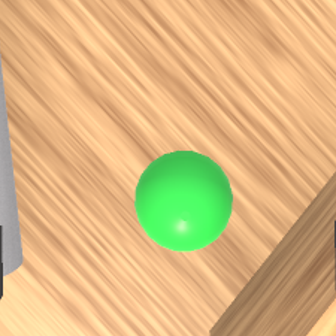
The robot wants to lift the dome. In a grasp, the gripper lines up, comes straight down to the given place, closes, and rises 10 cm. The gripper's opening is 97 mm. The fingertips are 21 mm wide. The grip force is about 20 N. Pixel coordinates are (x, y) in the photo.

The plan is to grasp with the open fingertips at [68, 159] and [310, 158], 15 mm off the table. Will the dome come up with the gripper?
No.
